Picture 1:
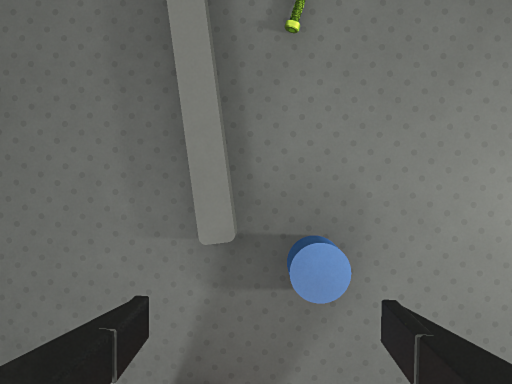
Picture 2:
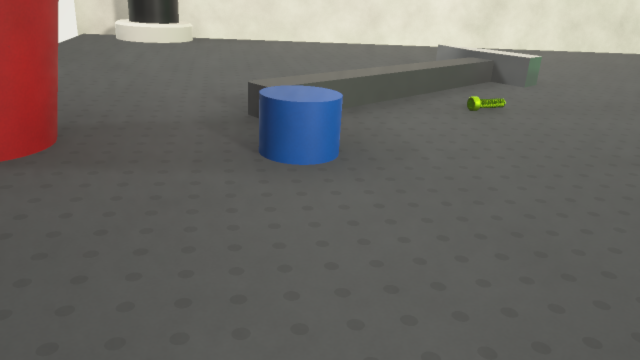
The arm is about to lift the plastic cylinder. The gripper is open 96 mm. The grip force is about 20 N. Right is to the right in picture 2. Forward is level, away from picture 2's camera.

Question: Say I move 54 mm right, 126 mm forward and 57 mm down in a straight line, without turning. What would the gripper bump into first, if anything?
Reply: Nothing
